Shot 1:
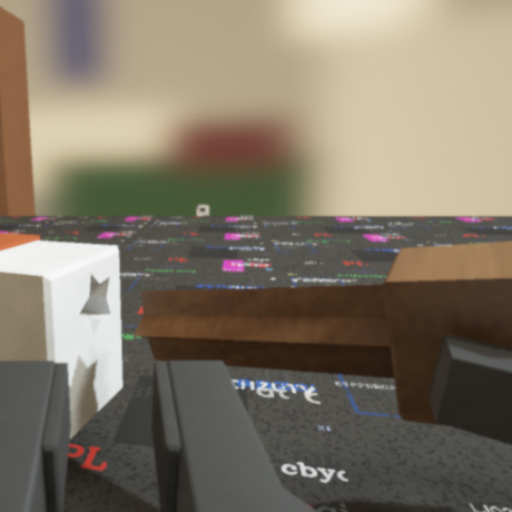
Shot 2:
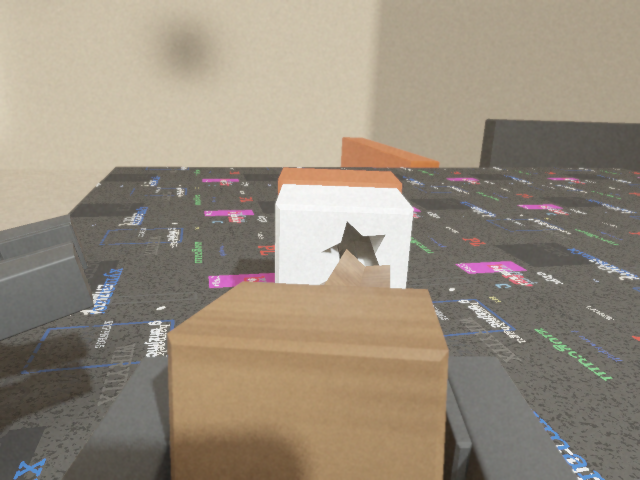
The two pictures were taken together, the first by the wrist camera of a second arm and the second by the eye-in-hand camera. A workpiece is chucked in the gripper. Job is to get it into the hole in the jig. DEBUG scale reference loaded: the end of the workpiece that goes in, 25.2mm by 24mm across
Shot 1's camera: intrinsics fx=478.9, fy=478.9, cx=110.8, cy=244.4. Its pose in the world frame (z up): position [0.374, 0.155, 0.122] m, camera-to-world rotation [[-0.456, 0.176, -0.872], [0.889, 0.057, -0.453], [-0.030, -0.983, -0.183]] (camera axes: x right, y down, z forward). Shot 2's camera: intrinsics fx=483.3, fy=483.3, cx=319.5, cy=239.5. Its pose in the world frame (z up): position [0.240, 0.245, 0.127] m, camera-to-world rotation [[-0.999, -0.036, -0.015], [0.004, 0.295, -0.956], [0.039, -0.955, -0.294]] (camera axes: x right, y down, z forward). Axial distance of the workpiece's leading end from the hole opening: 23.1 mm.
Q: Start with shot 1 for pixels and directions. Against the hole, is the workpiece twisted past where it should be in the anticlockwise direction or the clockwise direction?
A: anticlockwise
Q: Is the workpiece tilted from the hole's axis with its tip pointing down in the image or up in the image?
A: Down
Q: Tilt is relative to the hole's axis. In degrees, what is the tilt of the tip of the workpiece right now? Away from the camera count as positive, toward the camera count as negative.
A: +12°
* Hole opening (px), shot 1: [97, 303]
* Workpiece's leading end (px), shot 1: [154, 321]
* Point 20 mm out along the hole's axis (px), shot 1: [146, 309]
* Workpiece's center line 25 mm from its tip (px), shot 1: [219, 323]
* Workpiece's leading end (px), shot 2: [357, 286]
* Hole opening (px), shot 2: [355, 253]
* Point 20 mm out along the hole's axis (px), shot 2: [360, 272]
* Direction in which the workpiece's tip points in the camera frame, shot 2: [0.14, -0.12, 0.98]
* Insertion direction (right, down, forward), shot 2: [0.00, -0.29, 0.96]
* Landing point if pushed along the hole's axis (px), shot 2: [353, 263]
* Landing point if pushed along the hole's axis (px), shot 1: [96, 313]
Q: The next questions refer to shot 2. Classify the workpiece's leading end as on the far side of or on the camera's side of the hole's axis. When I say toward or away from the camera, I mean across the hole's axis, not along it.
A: Far side
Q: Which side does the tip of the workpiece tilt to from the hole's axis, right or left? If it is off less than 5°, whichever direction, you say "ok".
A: Right
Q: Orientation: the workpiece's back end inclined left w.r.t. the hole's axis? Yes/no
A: Yes
